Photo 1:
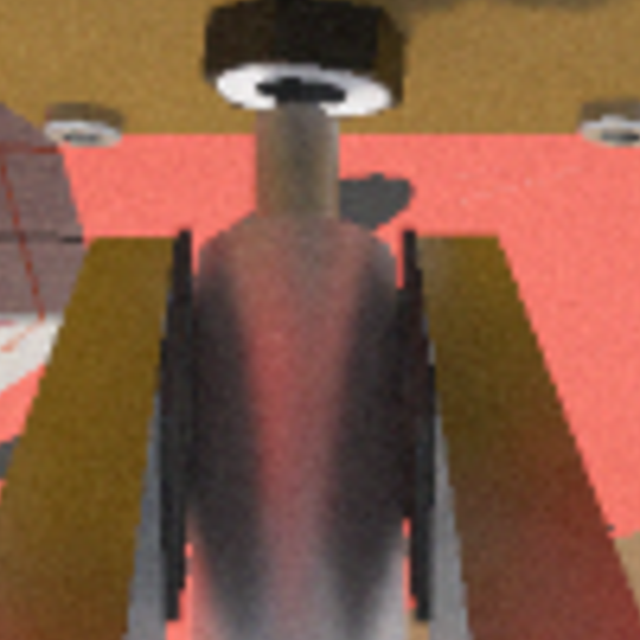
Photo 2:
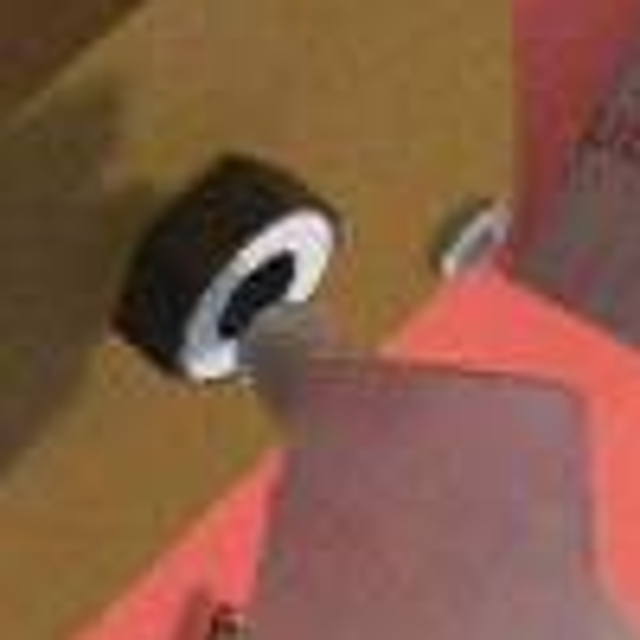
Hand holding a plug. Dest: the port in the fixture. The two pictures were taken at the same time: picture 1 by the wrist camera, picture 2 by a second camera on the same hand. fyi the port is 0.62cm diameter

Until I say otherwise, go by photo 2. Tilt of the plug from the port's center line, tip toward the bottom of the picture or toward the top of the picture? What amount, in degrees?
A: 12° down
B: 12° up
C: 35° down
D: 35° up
B

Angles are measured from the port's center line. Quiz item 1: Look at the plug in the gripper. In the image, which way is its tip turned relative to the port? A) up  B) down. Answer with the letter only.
A

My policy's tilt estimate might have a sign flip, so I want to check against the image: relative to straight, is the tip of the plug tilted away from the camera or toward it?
The tip is tilted away from the camera.

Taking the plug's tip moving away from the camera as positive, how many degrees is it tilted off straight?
14°

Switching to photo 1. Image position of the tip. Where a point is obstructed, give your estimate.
(295, 116)

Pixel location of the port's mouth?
(302, 91)

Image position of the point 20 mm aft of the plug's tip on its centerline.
(296, 398)

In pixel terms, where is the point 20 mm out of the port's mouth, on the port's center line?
(275, 399)

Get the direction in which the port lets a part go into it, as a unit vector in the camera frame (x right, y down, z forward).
[0.07, -0.98, 0.18]

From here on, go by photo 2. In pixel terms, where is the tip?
(272, 328)

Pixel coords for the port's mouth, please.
(257, 296)

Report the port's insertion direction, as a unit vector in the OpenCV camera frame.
[-0.76, -0.60, 0.24]

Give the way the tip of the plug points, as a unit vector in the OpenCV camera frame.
[-0.56, -0.67, 0.48]

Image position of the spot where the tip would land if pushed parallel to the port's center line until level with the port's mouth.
(246, 306)

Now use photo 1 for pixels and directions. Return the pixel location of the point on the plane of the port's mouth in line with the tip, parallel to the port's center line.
(298, 87)
